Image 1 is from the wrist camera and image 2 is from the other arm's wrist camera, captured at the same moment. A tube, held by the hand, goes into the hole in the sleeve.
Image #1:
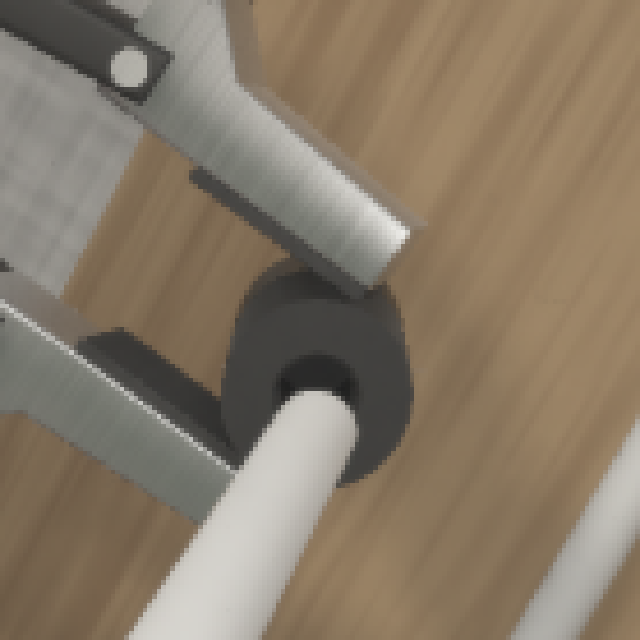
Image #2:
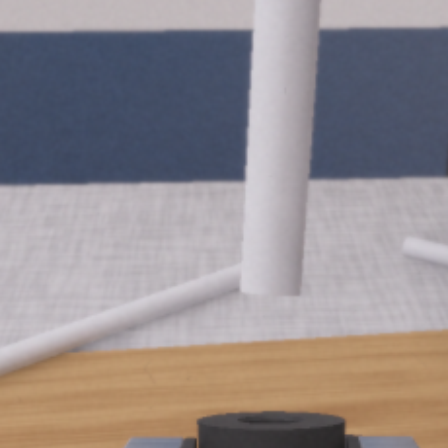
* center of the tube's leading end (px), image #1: (314, 432)
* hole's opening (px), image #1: (316, 397)
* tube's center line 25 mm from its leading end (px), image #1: (284, 485)
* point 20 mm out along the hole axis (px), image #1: (314, 433)
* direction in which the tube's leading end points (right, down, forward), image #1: [0.23, -0.34, 0.91]
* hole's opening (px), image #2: (271, 419)
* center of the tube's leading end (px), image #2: (270, 292)
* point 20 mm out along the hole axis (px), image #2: (270, 288)
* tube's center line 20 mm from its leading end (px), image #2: (279, 154)
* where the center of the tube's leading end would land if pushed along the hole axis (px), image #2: (271, 419)
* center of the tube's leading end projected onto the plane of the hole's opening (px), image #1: (315, 396)
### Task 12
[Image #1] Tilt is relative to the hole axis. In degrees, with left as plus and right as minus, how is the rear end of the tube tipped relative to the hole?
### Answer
+7°
